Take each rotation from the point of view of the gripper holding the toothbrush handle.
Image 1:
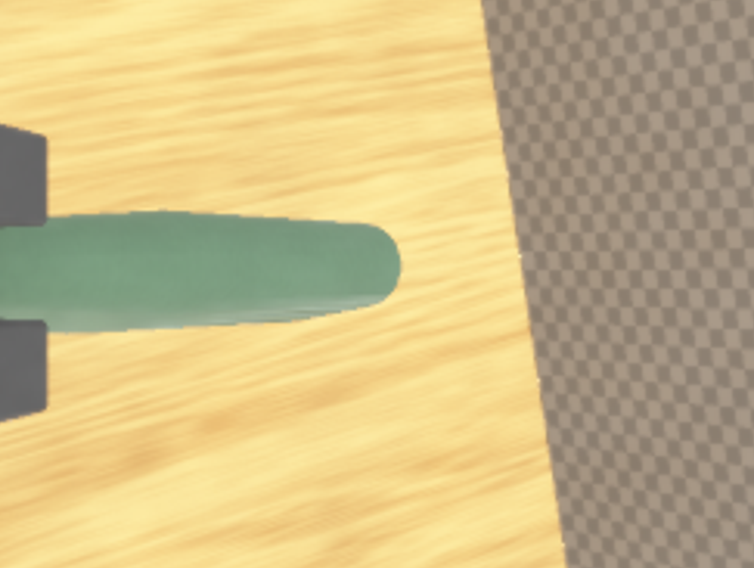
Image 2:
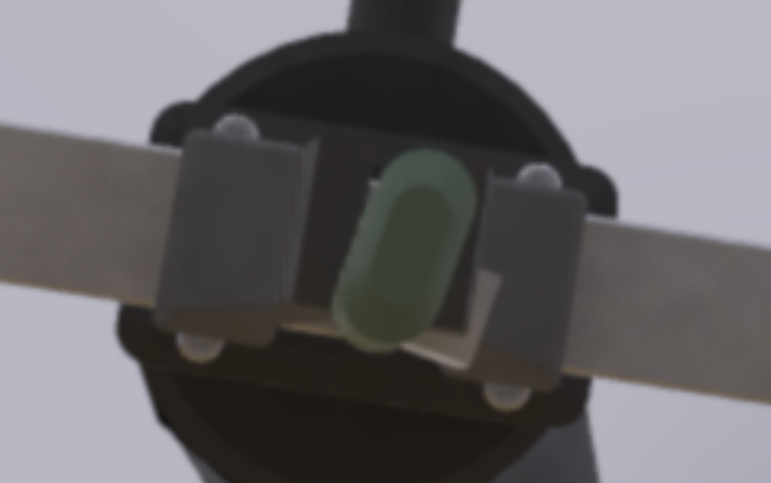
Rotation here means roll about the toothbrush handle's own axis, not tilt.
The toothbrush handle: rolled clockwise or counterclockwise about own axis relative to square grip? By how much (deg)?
11° counterclockwise
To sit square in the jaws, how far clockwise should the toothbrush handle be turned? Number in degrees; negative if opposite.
11
